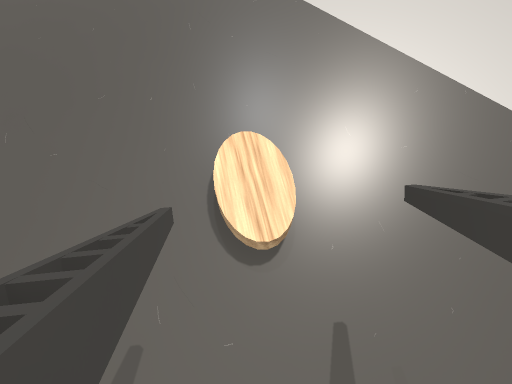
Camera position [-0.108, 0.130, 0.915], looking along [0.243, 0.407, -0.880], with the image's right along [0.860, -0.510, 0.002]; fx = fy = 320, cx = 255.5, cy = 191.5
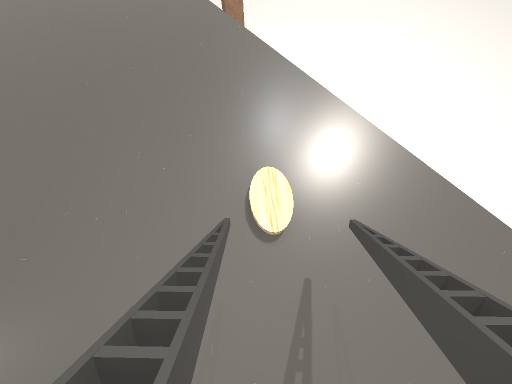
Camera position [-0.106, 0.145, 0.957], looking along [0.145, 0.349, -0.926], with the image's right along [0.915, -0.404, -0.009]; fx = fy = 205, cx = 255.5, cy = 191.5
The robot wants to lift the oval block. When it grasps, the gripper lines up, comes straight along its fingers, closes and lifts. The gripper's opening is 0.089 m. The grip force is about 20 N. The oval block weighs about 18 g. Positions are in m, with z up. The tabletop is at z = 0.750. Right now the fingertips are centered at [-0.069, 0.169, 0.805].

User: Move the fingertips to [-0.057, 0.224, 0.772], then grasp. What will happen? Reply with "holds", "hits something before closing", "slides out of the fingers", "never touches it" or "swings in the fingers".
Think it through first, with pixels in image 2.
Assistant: Open fingertips: [226, 176] and [314, 177]
Their height above the table: 0.022 m
Way in: clear.
Between the pads: nothing. They close 0.010 m short of it.
Answer: never touches it

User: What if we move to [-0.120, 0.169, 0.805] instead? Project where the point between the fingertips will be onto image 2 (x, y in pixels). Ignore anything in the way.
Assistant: [225, 251]

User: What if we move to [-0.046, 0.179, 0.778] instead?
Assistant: [302, 210]

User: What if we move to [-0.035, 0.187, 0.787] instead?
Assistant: [311, 194]

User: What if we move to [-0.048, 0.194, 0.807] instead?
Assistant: [299, 183]

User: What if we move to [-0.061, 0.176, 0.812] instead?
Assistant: [296, 207]

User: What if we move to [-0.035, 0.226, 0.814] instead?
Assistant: [296, 142]

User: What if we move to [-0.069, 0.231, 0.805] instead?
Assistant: [256, 158]
